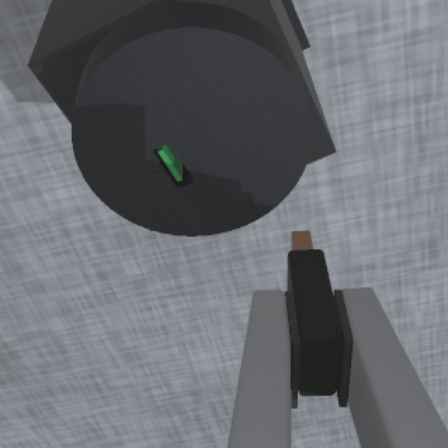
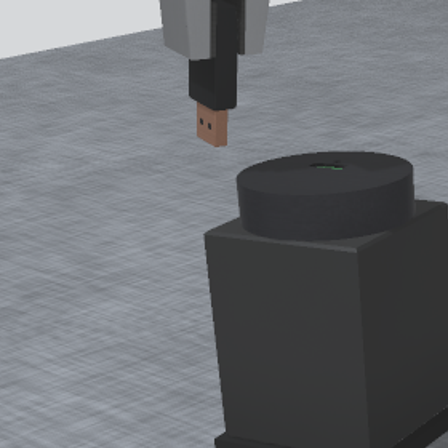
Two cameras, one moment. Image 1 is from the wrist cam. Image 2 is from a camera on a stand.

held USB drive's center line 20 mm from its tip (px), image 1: [308, 299]
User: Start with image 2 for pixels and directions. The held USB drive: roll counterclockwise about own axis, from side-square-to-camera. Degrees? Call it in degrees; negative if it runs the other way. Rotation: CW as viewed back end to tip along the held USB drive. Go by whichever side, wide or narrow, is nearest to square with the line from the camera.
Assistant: 30
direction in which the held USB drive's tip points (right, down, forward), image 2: [-0.08, 0.84, 0.54]
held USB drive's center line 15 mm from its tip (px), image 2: [212, 93]
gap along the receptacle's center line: 9.8 mm
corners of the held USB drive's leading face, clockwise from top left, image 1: [291, 230], [310, 230], [308, 270], [290, 271]
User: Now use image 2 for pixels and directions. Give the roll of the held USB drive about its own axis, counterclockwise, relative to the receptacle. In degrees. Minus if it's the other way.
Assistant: -24
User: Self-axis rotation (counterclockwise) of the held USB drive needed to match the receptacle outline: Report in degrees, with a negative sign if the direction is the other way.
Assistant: 24
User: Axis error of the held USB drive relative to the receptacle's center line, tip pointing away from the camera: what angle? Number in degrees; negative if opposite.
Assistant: 5
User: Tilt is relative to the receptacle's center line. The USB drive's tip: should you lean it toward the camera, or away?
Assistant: toward
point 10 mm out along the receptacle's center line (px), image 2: [325, 133]
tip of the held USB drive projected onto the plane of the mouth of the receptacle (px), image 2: [215, 172]
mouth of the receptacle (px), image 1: [173, 166]
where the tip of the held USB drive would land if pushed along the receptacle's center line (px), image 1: [294, 226]
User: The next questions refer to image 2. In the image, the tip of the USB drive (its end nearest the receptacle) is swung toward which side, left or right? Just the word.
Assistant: left
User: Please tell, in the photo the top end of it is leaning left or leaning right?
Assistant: right
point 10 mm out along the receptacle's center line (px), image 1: [173, 191]
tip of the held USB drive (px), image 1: [300, 250]
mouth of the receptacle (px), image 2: [328, 165]
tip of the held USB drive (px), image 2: [211, 141]
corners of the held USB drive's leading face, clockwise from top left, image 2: [196, 136], [208, 134], [227, 146], [214, 147]
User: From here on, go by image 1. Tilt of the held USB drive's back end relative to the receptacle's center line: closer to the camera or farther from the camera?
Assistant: closer
